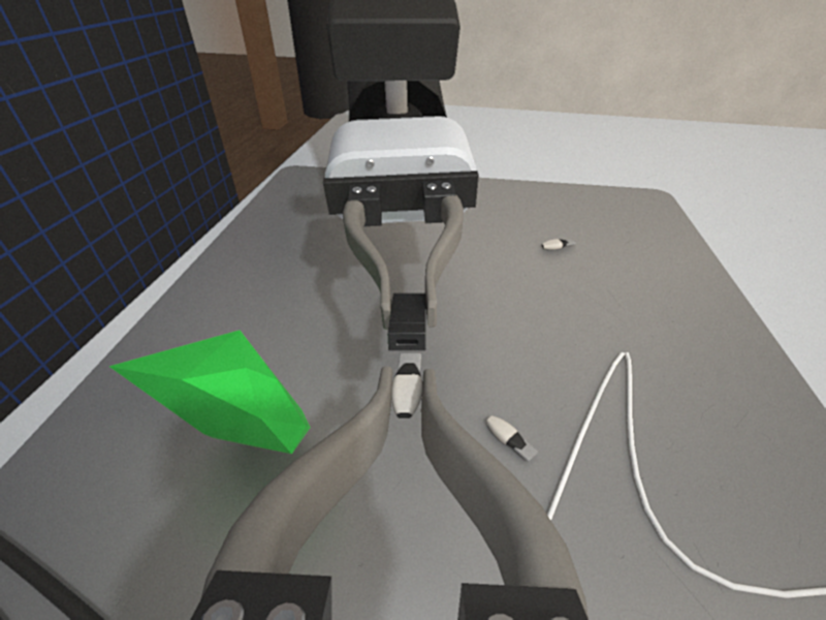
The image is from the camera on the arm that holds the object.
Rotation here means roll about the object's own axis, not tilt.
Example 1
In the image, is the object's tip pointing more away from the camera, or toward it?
Away

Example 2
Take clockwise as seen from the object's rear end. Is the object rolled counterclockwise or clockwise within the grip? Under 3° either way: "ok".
Counterclockwise

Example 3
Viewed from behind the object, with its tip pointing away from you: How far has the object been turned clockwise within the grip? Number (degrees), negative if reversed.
-7

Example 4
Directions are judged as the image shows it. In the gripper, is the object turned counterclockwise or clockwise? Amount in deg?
Counterclockwise, 7°

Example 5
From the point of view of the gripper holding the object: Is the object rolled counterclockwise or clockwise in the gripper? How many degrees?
Counterclockwise, 7°
